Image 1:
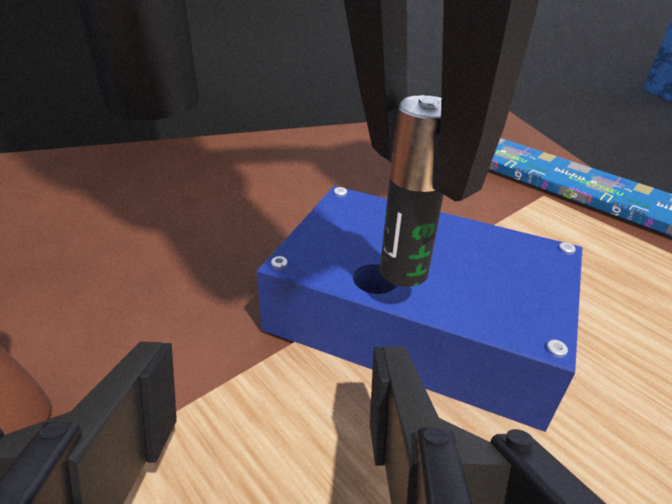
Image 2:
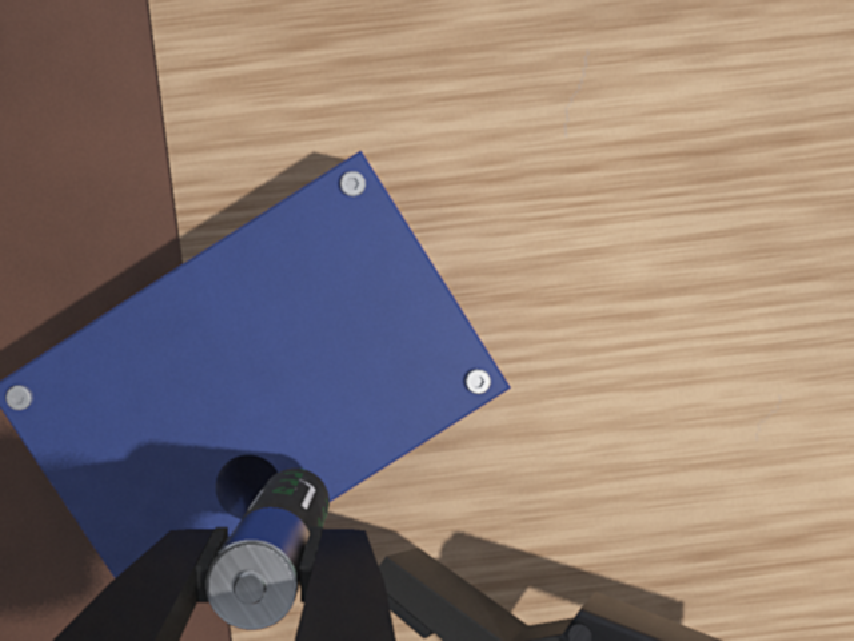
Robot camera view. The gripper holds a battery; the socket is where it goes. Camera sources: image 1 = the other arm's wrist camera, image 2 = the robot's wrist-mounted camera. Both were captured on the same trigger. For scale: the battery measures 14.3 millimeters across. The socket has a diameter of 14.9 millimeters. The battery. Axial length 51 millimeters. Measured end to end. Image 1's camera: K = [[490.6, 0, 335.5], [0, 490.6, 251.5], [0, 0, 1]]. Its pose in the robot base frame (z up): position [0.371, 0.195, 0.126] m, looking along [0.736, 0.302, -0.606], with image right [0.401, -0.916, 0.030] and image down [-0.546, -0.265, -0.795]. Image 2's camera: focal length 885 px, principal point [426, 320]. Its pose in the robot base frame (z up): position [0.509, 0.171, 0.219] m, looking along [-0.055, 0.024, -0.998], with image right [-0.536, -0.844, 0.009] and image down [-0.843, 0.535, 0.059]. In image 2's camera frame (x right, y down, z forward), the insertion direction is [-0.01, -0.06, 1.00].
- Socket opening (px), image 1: [375, 278]
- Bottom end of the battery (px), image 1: [403, 271]
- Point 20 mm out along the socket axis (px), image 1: [380, 227]
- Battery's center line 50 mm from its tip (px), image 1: [428, 105]
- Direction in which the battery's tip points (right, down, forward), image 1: [-0.03, 0.79, 0.61]
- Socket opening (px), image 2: [248, 487]
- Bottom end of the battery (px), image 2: [295, 501]
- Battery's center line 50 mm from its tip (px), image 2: [250, 586]
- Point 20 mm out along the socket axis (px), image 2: [229, 512]
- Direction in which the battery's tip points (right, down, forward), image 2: [-0.01, -0.06, 1.00]
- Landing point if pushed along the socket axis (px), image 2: [303, 487]
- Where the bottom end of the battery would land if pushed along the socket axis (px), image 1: [399, 300]
